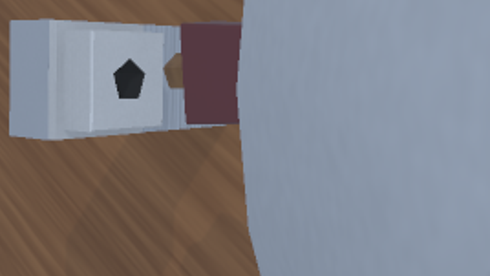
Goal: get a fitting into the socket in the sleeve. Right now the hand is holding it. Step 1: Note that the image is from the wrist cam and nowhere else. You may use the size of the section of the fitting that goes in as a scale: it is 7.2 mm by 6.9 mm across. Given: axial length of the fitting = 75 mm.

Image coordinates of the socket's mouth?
(129, 80)
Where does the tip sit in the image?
(176, 71)
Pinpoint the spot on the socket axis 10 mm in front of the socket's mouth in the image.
(162, 81)
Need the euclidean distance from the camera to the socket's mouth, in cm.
17.6 cm
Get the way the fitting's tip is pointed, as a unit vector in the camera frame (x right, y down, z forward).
[-0.71, 0.00, 0.70]
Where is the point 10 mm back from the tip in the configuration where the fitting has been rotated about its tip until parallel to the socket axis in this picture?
(214, 73)
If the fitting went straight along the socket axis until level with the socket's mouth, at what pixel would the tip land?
(125, 70)
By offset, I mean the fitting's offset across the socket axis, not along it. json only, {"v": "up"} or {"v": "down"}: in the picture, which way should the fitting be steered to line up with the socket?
{"v": "down"}
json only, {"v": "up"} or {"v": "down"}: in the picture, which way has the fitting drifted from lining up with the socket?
{"v": "up"}
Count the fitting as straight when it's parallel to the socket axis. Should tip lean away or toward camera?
toward
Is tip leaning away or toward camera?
away
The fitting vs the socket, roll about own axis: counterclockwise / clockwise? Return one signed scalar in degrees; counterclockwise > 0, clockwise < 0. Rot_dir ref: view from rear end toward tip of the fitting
4.7
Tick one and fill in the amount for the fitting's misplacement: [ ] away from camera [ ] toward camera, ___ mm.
Toward camera, 1.1 mm
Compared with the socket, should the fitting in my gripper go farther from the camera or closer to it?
It should go farther from the camera.
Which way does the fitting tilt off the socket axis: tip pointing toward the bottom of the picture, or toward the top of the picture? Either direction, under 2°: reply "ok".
ok
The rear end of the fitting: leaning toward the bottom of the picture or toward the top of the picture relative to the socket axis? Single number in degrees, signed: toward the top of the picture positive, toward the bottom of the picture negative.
0.8
